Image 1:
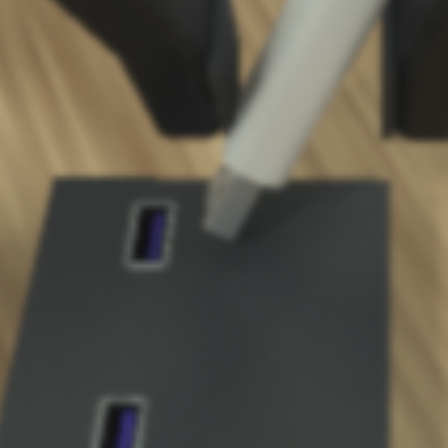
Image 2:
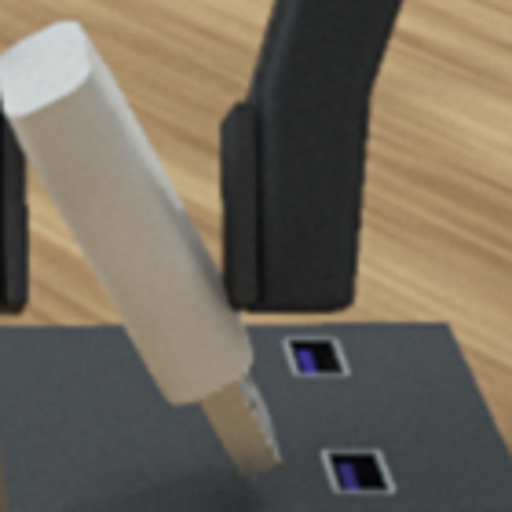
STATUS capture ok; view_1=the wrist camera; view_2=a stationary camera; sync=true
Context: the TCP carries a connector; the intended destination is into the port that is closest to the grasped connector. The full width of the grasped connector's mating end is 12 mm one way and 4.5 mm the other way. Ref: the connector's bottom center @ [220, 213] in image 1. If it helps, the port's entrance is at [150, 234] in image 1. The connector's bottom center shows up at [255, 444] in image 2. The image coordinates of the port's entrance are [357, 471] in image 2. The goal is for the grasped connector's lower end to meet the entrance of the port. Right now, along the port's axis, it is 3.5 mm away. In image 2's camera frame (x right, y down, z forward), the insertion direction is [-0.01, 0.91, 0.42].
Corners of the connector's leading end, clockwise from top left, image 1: [208, 186], [235, 197], [232, 241], [204, 230]
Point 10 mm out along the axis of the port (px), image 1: [141, 186]
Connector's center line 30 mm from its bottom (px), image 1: [308, 51]
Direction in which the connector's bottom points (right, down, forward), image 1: [-0.47, 0.66, 0.58]
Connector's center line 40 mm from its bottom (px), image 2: [80, 135]
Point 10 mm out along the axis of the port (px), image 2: [361, 379]
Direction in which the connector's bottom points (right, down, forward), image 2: [0.44, 0.69, 0.57]
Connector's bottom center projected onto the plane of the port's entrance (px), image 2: [254, 476]
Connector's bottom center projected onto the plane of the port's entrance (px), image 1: [222, 229]
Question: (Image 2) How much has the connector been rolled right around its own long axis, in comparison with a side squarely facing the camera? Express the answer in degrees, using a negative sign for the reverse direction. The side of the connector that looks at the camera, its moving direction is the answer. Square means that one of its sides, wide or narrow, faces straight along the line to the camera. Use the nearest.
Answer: -7
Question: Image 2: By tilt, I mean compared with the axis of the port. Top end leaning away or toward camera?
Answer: toward
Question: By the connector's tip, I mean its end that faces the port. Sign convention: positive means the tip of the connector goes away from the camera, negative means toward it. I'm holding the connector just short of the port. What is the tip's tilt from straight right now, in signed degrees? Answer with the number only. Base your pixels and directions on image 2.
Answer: 16
